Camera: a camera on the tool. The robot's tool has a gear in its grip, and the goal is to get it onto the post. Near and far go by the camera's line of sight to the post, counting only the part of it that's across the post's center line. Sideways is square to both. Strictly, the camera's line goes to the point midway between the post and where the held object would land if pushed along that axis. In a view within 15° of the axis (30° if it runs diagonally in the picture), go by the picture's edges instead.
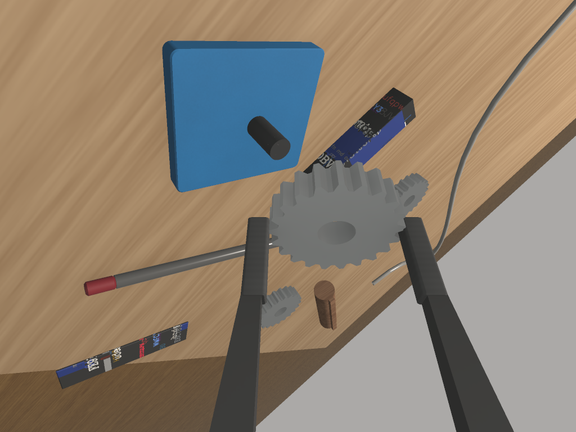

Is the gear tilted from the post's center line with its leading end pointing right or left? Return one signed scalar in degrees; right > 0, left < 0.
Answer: 27

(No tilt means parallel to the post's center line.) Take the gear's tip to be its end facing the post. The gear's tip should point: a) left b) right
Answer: a

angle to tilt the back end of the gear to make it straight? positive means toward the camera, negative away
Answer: -19°
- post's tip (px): (280, 149)
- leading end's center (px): (333, 210)
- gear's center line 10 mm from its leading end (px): (336, 230)
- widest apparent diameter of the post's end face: 24 px
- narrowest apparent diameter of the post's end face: 16 px
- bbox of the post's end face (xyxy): [270, 139, 290, 160]
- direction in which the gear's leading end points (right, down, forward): [0.00, -0.76, 0.65]
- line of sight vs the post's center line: 48°
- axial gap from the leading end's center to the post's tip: 40 mm
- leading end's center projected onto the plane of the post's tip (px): (279, 154)
